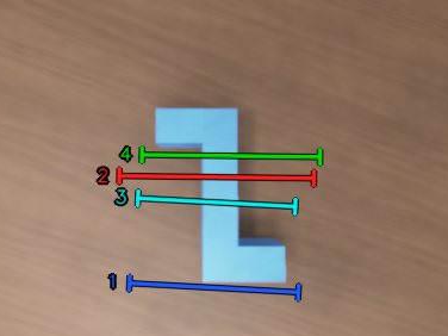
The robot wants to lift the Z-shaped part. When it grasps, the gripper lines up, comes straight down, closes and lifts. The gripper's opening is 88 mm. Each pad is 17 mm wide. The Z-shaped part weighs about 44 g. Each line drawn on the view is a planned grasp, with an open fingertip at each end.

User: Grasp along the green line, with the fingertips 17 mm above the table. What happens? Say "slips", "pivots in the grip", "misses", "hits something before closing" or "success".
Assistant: success
